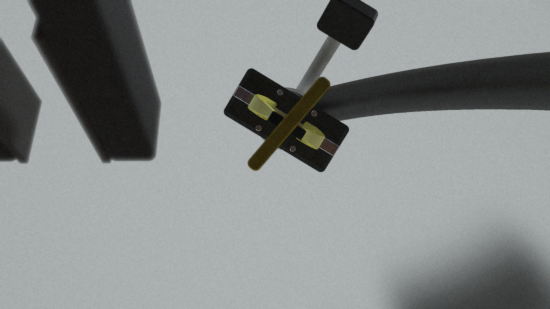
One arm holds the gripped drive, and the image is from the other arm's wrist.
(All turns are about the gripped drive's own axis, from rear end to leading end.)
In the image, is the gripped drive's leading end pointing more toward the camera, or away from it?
toward

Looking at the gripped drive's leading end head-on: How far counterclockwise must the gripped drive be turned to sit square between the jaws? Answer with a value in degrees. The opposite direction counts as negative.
9.3

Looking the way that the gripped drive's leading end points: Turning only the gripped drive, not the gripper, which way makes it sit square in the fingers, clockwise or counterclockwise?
clockwise

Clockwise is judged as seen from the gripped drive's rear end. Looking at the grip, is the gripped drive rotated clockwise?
no
